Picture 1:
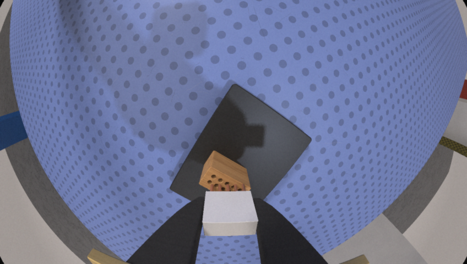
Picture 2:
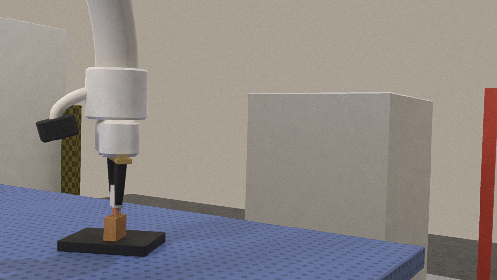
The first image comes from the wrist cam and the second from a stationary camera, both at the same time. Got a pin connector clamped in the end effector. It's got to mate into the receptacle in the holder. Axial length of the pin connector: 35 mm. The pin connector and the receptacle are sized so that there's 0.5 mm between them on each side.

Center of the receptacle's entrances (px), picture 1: (225, 186)
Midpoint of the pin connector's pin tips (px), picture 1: (227, 188)
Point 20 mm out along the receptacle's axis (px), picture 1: (224, 206)
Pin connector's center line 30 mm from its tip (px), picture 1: (229, 221)
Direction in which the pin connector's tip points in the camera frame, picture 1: [-0.07, -0.29, 0.95]
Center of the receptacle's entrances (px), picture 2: (115, 215)
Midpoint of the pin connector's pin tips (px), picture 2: (116, 215)
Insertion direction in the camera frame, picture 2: [-0.03, 1.00, 0.03]
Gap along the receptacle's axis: 0.6 mm
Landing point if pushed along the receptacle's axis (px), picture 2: (116, 215)
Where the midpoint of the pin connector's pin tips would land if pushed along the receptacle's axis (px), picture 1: (227, 187)

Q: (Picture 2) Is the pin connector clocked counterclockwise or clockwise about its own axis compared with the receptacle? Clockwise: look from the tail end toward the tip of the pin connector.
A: Counterclockwise

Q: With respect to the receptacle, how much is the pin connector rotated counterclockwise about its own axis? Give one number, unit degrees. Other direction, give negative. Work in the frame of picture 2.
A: 32

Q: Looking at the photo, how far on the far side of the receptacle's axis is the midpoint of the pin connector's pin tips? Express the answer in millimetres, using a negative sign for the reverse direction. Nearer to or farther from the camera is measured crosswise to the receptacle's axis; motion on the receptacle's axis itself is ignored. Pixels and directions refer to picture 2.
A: 1.8

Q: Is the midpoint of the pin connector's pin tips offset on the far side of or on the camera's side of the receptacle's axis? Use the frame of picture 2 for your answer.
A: Far side

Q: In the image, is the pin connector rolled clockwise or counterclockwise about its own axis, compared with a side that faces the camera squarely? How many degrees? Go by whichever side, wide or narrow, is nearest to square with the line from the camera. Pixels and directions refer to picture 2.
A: Counterclockwise, 10 degrees

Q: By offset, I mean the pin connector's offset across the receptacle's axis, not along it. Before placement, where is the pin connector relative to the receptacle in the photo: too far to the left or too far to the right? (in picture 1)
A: It's too far to the right.
